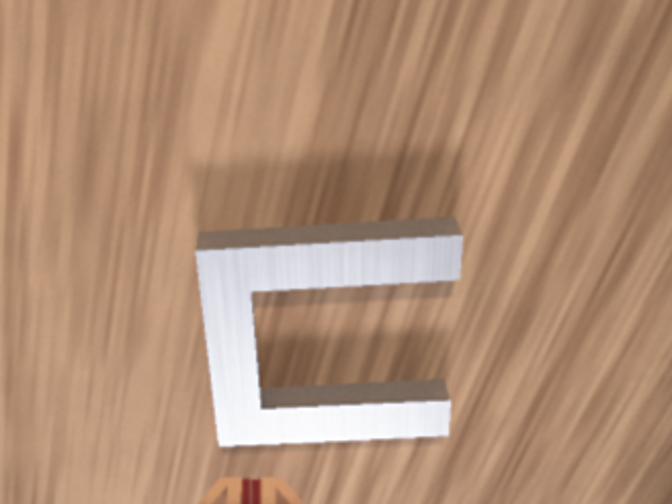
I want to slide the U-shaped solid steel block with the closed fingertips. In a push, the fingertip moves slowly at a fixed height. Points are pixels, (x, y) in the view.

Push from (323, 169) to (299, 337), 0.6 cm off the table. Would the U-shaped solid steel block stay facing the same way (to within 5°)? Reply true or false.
true
